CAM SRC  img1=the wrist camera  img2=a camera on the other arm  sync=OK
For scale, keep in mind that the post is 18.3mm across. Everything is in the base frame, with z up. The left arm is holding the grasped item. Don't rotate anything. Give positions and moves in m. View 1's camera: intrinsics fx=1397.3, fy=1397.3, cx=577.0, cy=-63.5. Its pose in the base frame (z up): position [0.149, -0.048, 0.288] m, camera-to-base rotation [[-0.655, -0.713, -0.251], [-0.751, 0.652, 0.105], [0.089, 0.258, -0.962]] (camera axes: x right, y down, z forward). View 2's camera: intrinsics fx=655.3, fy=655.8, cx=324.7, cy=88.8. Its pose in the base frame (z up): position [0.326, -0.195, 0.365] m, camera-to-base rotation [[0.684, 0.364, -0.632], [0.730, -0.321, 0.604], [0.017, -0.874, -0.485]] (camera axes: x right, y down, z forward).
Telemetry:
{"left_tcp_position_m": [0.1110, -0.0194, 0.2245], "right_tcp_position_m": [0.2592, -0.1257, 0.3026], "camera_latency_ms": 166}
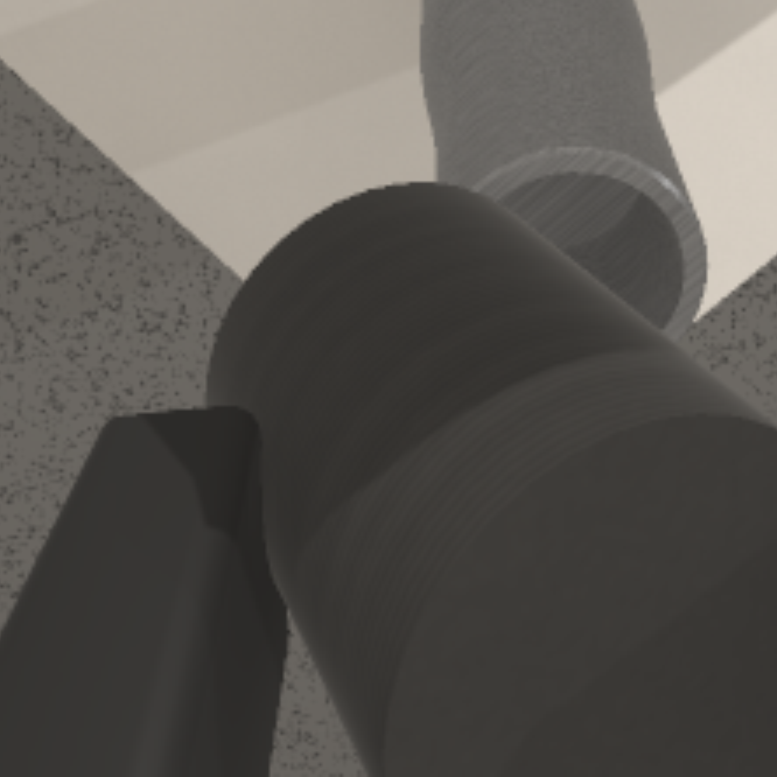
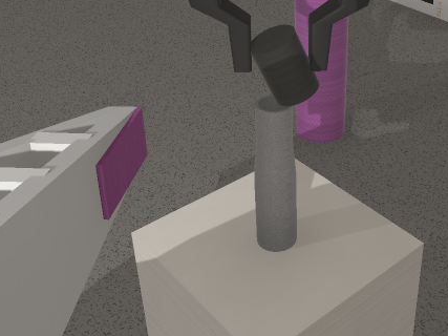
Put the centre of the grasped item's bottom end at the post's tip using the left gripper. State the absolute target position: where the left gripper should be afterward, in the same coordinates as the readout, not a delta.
[0.1051, -0.0296, 0.2190]
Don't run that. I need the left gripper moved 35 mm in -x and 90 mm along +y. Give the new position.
[0.0760, 0.0706, 0.2245]
